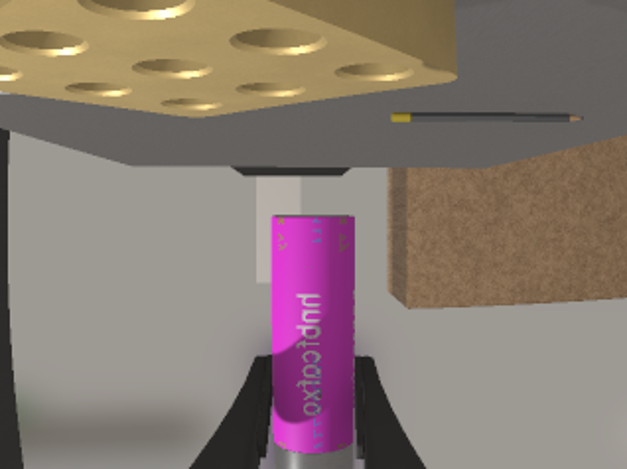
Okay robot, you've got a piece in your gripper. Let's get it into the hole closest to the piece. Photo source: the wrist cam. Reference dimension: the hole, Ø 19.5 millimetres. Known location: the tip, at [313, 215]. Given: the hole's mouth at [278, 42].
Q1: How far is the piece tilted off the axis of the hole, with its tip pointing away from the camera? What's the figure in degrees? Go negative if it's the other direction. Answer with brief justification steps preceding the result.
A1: If it were straight, the piece would be seen about 90° from end-on
It's seen about 90° from end-on
Its back end leans 90 - 90 = 0°
So: 0
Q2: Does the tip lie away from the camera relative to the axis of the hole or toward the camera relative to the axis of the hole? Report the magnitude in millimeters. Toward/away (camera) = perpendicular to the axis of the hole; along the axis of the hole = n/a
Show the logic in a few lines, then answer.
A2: Tip at [313, 215], hole at [278, 42]
Gap along the axis ≈ 38.8 mm
Pushed straight in, it lands at [313, 41]
Its miss has a component of 1.1 px toward the camera
Scale that way ≈ 1.2 px/mm
Offset = 1.1 / 1.2 = 0.9 mm
So: Toward, 0.9 mm
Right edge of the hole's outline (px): [321, 42]
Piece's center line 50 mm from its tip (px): [313, 434]
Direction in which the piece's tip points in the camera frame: [0.00, -1.00, 0.04]
